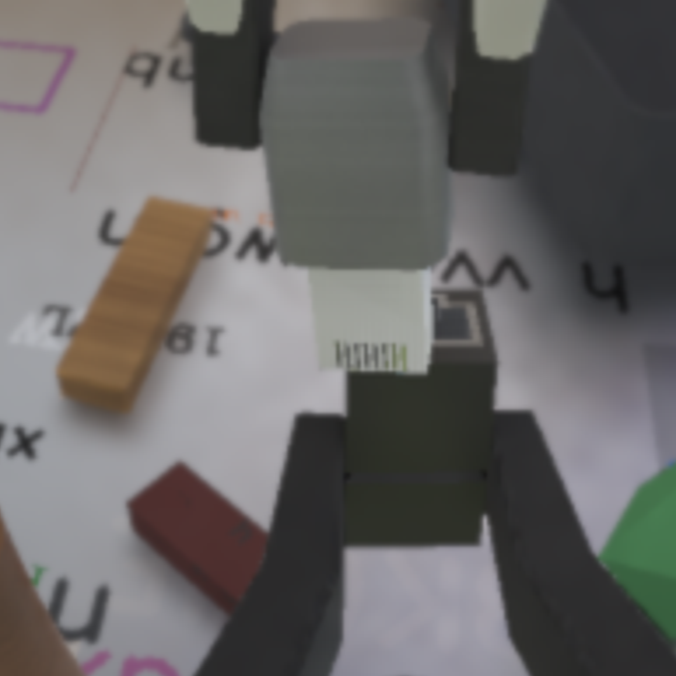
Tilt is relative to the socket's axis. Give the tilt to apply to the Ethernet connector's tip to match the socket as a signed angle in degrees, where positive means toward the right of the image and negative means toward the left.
-4°
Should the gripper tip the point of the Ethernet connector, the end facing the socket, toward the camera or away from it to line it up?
Toward the camera
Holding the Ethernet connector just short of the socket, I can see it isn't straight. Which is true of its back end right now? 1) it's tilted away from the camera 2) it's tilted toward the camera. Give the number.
2
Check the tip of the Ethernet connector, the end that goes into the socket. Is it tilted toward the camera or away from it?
Away from it
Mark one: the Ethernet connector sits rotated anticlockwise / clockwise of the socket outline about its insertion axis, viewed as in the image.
clockwise
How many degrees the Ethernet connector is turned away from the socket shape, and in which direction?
10° clockwise
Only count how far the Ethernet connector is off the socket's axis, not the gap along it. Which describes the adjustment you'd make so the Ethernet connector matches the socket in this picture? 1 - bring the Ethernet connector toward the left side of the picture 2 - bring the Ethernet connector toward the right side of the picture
2
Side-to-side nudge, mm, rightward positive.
5 mm
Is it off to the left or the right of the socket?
left
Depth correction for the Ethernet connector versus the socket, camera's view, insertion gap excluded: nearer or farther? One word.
farther
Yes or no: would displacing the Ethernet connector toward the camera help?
No
